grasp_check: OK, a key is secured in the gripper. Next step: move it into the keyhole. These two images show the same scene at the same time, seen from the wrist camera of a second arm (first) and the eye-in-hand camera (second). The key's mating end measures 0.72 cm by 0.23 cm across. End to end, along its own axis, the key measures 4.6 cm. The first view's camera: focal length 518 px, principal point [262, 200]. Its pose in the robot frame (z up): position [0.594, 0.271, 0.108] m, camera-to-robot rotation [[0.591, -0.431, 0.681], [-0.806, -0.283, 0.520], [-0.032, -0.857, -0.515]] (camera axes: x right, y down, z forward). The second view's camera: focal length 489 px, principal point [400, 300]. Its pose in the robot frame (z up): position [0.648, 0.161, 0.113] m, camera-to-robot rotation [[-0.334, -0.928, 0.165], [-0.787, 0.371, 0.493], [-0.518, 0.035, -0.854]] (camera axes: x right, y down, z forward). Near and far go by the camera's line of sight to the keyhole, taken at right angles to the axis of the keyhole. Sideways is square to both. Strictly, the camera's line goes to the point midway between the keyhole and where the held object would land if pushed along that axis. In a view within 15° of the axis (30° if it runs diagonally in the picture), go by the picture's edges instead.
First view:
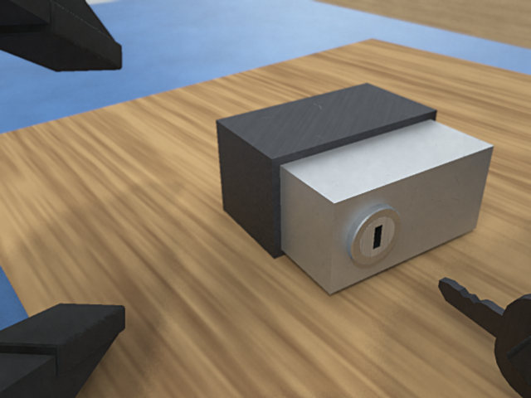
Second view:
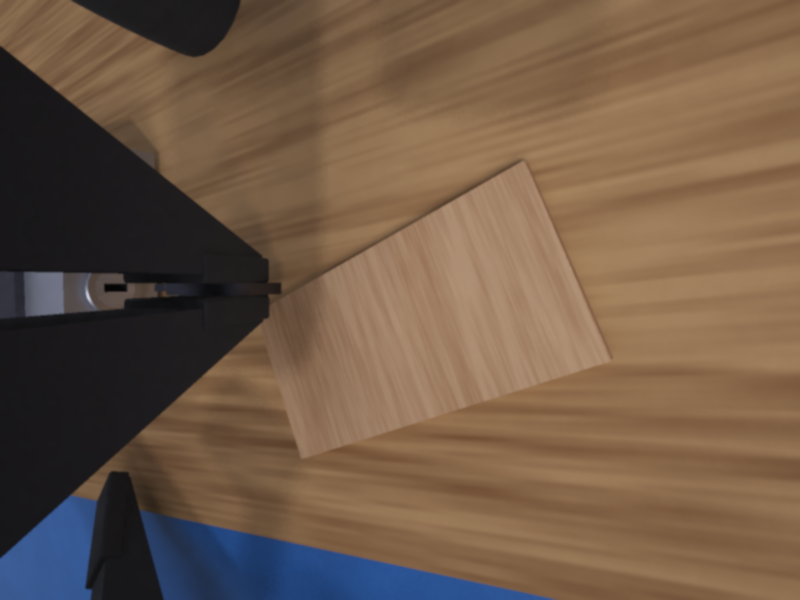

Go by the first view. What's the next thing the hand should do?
It's lined up and straight, so guide it straight in.

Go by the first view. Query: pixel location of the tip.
[441, 281]

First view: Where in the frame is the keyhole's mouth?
[377, 237]

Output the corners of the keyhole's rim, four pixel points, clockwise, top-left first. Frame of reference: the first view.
[374, 227], [382, 224], [380, 246], [372, 249]

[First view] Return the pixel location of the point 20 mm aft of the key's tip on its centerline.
[509, 329]

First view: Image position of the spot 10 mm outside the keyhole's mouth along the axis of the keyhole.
[401, 254]

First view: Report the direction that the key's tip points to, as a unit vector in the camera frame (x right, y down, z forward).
[-0.51, -0.43, 0.74]

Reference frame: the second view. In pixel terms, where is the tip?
[157, 287]

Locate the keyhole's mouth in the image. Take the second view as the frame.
[115, 287]

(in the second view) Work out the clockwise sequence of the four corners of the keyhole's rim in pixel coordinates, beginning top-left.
[103, 283], [127, 283], [127, 291], [104, 292]

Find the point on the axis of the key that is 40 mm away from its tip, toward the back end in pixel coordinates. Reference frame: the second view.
[244, 288]

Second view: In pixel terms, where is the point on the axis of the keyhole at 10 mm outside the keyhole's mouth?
[132, 288]

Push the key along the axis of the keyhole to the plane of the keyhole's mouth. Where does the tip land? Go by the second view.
[115, 287]

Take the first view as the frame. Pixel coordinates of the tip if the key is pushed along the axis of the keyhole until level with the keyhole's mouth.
[378, 236]
